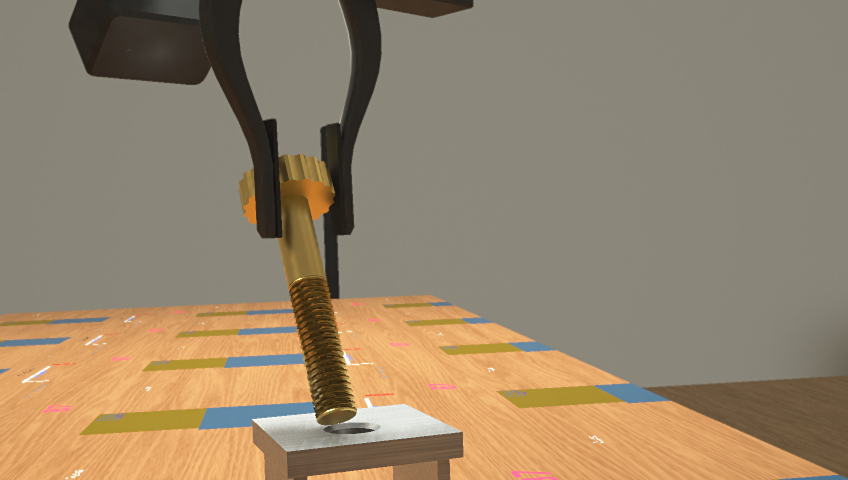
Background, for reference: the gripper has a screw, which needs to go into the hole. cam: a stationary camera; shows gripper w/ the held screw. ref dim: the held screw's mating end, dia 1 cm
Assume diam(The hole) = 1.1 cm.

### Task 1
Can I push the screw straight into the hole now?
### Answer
Not yet. Swing the screw's top 10 deg right and 29 deg closer to the camera, pivoting on its leading end. Shift the screw 3.4 mm right. Then push it straight in.

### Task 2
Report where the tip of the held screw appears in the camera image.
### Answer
(337, 417)

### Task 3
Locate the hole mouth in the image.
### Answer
(352, 428)

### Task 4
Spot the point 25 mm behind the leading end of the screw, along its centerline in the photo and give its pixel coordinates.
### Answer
(315, 321)

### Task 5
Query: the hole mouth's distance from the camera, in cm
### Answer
23.5 cm

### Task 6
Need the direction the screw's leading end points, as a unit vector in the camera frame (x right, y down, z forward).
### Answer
[0.25, 0.86, -0.45]

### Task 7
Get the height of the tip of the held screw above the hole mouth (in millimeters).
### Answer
2.5

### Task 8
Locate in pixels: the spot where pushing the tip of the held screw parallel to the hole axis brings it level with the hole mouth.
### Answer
(337, 428)
